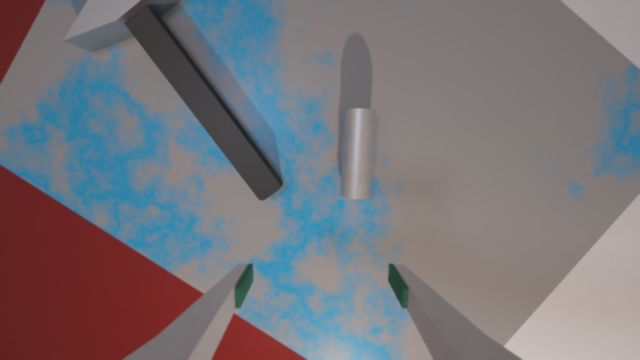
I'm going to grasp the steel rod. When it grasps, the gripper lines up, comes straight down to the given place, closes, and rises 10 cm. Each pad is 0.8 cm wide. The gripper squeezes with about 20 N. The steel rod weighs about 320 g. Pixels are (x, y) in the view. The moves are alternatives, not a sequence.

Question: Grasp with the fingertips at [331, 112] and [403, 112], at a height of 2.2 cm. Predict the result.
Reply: It slips out of the fingers as they lift.

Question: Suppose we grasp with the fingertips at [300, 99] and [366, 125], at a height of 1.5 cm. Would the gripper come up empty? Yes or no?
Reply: Yes

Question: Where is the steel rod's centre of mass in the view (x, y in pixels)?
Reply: [357, 154]

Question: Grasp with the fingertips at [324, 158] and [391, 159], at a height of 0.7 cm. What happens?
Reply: It's held firmly, and lifts cleanly.

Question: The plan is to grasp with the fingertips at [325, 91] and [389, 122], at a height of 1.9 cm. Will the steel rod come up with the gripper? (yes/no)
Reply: no

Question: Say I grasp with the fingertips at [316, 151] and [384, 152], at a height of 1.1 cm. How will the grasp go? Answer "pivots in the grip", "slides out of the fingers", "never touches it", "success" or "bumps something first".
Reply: success

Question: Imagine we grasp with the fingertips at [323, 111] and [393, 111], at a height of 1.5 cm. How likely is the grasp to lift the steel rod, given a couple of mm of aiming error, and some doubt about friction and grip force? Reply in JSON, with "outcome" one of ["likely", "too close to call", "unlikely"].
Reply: {"outcome": "too close to call"}

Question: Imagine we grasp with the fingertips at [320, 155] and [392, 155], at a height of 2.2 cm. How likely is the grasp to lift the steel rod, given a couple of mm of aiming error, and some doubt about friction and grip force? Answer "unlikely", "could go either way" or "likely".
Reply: unlikely

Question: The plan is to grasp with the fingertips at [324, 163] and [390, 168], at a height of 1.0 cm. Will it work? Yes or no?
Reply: Yes

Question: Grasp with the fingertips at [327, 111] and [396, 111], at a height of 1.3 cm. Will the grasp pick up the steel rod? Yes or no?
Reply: Yes
